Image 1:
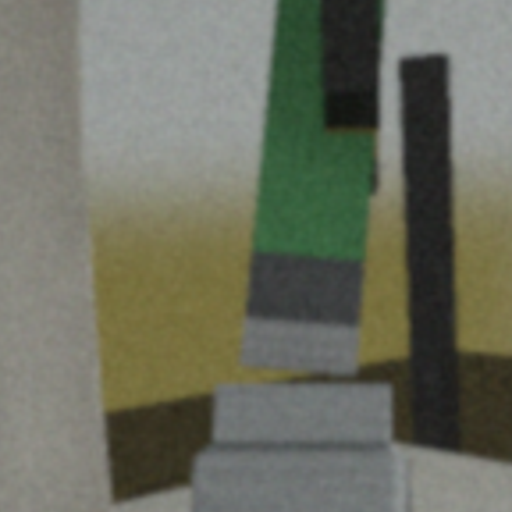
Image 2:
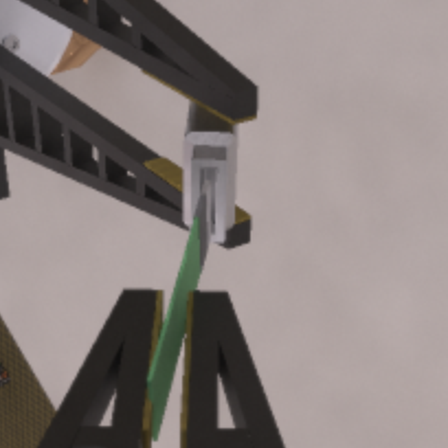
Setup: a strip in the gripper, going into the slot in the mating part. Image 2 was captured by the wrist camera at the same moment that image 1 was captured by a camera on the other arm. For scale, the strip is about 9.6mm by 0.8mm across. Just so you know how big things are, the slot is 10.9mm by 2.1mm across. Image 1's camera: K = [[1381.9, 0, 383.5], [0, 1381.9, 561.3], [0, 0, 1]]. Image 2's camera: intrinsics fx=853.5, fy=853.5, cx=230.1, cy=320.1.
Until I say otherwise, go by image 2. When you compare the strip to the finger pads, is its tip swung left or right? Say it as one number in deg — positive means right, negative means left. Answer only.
7.7

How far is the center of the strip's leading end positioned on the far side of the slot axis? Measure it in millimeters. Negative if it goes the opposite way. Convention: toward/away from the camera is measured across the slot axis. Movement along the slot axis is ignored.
-1

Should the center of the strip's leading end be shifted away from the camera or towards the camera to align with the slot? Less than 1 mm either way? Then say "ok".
ok

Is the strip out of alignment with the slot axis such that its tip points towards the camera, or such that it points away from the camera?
towards

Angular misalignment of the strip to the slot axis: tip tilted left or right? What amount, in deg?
5.9 degrees right

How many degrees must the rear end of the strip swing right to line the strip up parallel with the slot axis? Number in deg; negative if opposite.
5.9
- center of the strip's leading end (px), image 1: (298, 369)
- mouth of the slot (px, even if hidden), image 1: (304, 398)
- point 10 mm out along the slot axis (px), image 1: (305, 291)
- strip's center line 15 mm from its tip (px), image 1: (313, 203)
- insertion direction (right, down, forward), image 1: [0.01, 0.95, -0.33]
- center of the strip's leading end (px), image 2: (208, 207)
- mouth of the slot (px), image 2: (208, 202)
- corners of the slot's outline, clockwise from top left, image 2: (201, 169), (216, 169), (214, 233), (200, 233)
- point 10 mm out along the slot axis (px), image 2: (205, 235)
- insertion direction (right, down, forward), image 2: [0.02, -0.58, 0.81]
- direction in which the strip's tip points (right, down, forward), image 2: [0.13, -0.64, 0.76]
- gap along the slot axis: 3 mm
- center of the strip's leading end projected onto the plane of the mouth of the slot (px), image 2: (208, 199)
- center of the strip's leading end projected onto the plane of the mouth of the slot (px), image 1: (297, 398)
